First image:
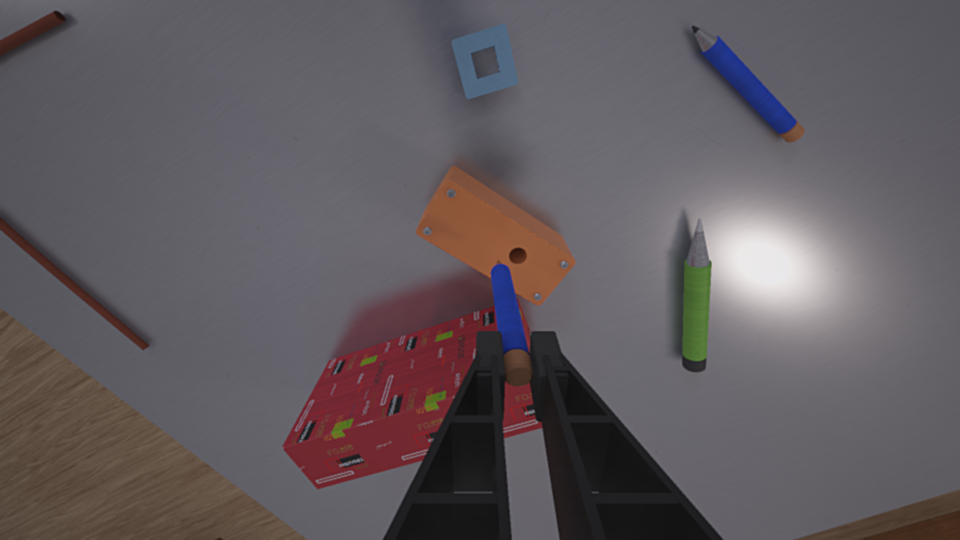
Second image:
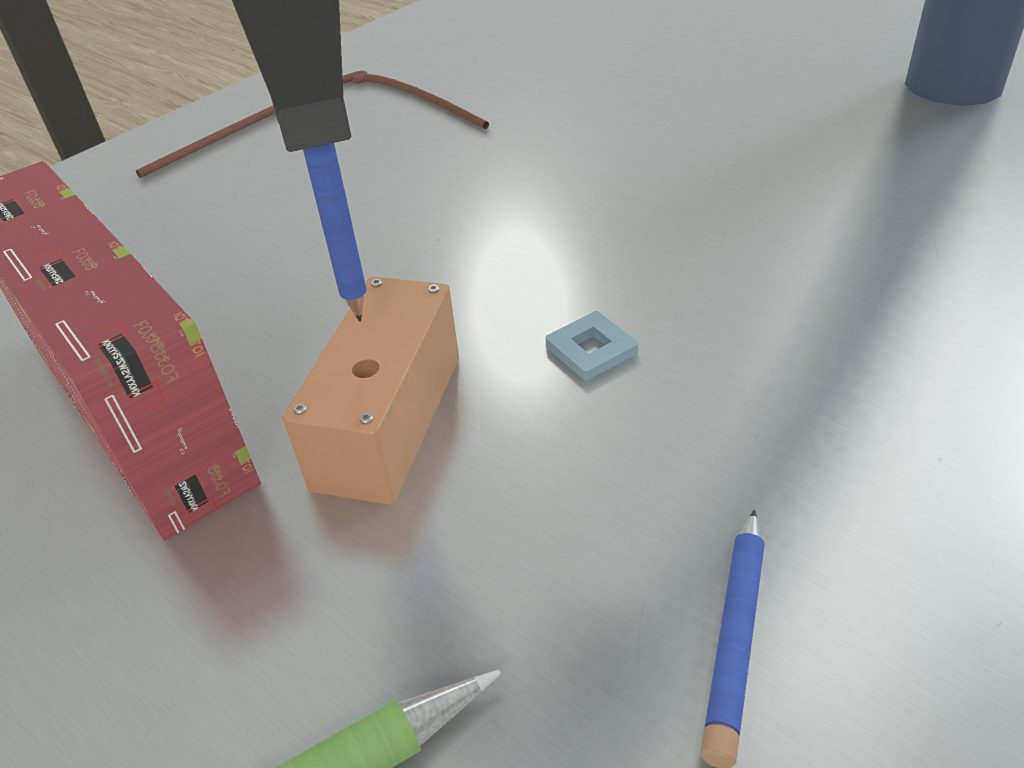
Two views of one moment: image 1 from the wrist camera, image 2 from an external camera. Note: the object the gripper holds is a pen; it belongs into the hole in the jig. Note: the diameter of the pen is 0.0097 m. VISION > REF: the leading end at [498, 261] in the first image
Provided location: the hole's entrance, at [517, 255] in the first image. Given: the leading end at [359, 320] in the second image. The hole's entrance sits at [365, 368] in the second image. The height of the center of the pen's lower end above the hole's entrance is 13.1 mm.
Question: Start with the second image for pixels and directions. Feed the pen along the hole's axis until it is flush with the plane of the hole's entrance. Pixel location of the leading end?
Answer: [366, 347]
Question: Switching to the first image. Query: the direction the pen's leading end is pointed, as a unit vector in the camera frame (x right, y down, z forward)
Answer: [-0.03, -0.43, 0.90]
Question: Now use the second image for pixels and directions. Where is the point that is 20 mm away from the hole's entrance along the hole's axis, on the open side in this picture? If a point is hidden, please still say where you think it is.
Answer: [355, 326]
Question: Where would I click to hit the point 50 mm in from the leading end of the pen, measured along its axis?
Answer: [332, 203]
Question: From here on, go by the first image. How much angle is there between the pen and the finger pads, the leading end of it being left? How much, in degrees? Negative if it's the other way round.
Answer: 1.8
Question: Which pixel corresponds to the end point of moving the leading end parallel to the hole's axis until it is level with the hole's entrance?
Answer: [497, 251]
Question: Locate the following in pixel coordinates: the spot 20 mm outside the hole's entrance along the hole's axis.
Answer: [521, 271]
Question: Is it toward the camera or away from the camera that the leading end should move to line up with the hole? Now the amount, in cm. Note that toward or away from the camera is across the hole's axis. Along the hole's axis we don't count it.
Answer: away, 0.46 cm
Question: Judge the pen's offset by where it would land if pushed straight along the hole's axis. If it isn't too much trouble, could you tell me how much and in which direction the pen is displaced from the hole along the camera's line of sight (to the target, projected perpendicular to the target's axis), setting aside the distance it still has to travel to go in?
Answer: 4.6 mm toward the camera
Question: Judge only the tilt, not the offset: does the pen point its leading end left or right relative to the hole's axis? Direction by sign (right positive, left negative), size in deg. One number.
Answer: -1.7
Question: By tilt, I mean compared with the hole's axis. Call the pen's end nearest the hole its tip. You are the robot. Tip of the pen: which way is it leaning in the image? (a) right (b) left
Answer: b
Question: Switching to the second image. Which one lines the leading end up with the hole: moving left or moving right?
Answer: left
